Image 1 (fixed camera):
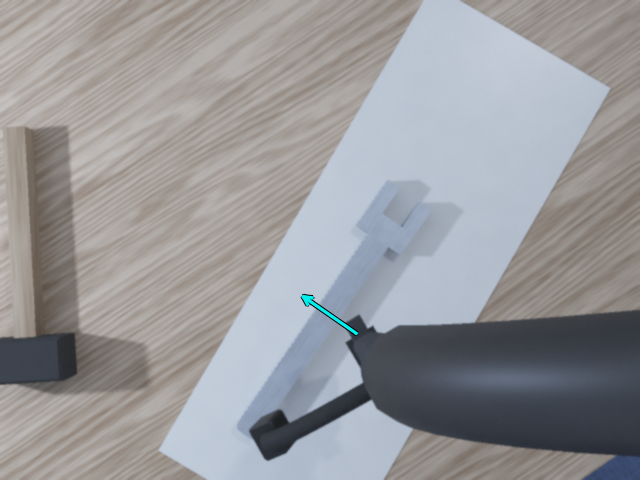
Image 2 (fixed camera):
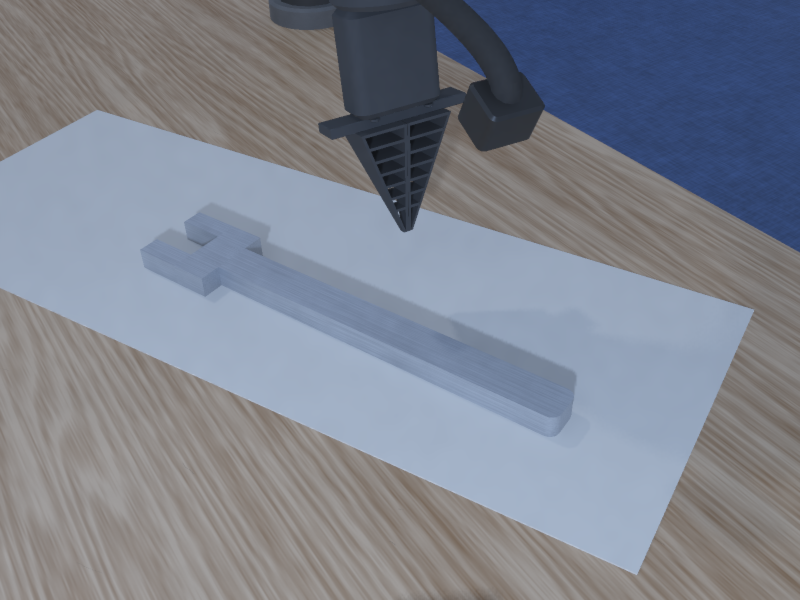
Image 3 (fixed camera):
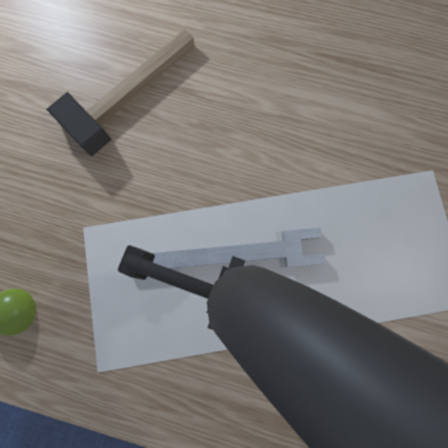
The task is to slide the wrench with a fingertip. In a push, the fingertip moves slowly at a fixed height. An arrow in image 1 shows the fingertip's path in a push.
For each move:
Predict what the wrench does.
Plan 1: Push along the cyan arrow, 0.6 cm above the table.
It slides, and turns clockwise by about 20° (seen from above).
